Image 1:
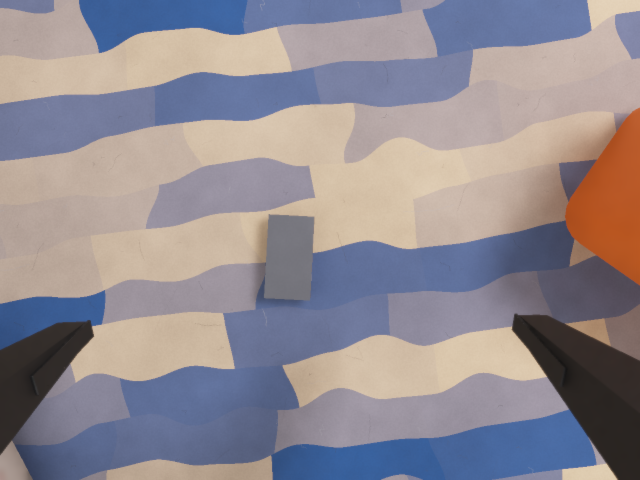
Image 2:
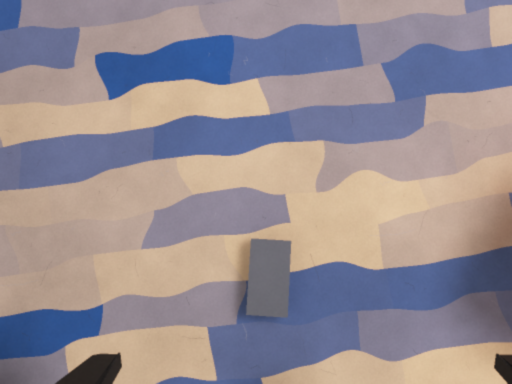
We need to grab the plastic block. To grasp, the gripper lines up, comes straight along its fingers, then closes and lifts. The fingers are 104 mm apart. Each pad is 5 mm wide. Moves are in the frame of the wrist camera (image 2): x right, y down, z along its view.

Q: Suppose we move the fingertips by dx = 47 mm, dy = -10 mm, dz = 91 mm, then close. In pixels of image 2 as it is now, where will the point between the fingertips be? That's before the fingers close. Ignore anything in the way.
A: (371, 262)

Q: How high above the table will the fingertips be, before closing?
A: 4 mm

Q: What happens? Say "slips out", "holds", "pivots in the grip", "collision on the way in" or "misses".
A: collision on the way in

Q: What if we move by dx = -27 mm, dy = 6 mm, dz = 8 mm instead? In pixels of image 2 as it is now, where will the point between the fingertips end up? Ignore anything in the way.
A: (212, 367)
